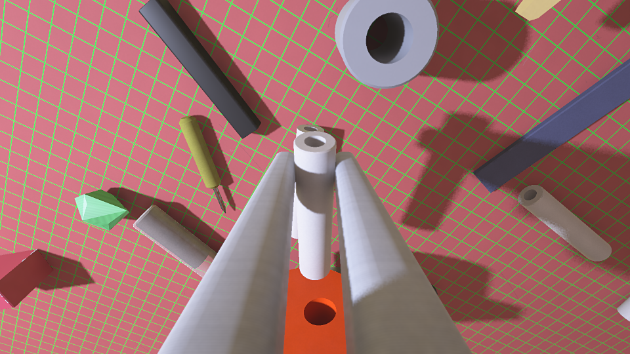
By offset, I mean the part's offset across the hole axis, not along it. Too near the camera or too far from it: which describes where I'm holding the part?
Too far from it.
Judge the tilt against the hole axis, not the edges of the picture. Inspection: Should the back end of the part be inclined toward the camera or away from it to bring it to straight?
The back end should be inclined 11° away from the camera.
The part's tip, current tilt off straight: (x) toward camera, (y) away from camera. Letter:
y
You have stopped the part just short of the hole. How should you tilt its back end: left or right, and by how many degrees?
Left, 5°
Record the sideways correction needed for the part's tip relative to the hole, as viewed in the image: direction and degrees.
Right, 5°
